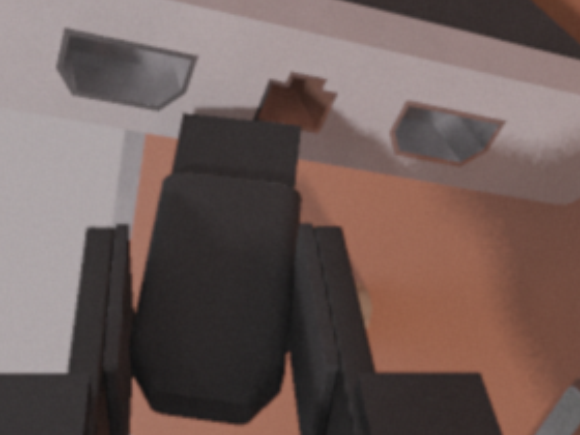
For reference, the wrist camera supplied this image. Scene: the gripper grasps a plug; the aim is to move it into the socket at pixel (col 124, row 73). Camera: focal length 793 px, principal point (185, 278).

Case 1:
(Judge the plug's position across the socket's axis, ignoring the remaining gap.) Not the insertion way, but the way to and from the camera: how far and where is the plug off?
16.7 mm too far from the camera

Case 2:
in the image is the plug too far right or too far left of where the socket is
too far right

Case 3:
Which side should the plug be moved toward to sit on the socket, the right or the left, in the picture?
left

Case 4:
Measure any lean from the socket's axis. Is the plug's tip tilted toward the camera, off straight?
Yes.

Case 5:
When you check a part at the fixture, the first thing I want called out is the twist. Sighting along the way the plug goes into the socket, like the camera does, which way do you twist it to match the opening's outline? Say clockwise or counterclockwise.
clockwise

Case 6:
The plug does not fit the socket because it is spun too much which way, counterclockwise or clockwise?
counterclockwise

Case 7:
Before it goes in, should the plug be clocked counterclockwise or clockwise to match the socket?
clockwise

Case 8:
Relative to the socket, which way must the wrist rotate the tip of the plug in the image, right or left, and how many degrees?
Left, 21.5 degrees

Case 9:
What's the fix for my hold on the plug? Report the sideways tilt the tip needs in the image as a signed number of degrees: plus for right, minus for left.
-21.5°

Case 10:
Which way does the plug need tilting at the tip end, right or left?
Left
